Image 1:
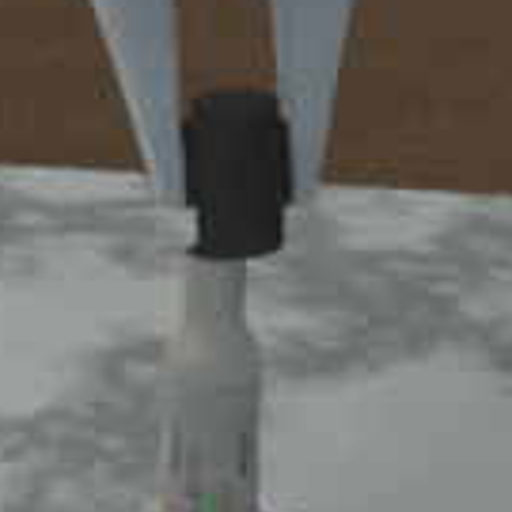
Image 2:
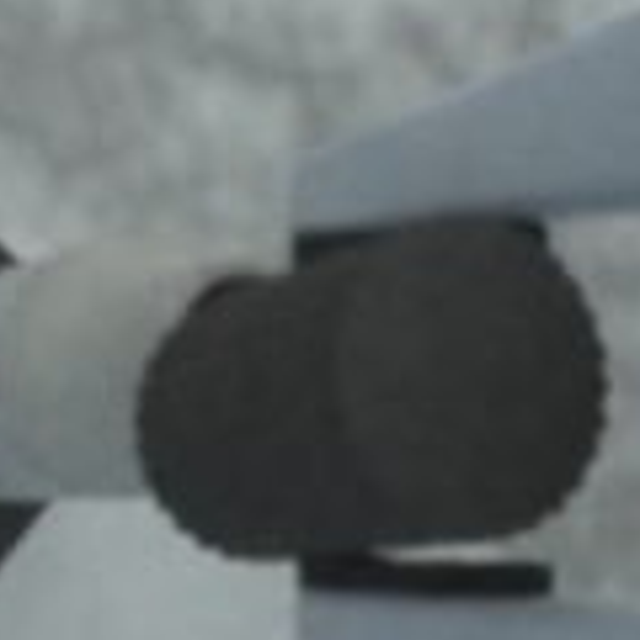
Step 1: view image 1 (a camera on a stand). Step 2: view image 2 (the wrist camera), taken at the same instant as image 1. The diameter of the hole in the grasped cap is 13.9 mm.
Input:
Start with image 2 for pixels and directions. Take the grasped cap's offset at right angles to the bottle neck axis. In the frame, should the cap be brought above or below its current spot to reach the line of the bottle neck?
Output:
Above
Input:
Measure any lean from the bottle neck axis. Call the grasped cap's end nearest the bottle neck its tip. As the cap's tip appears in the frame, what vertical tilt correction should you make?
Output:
Tip tilted up
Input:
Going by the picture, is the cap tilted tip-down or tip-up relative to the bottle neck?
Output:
tip-down
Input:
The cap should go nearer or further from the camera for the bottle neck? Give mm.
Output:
Further, 0.9 mm.
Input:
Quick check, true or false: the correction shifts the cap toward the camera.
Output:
False
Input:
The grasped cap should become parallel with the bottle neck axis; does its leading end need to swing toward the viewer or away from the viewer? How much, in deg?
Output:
Away, 0.7 deg
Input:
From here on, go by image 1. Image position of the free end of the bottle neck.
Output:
(215, 251)
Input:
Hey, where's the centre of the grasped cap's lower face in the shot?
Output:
(241, 243)
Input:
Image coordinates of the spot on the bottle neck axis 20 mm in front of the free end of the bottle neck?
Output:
(216, 156)
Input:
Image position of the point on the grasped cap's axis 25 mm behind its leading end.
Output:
(235, 124)
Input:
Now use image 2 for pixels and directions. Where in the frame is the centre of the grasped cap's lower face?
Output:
(255, 428)
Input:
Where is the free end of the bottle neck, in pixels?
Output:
(248, 349)
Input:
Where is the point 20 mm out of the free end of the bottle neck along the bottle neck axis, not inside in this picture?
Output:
(384, 328)
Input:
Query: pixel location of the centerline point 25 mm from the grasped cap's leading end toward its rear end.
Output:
(437, 385)
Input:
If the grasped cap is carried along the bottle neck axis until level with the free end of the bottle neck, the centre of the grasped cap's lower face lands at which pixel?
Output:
(245, 428)
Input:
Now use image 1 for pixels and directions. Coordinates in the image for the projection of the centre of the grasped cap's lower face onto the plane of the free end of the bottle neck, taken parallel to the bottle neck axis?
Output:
(240, 250)
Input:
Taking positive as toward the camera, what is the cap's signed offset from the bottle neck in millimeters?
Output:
-0.7 mm
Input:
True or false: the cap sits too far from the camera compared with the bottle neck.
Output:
True
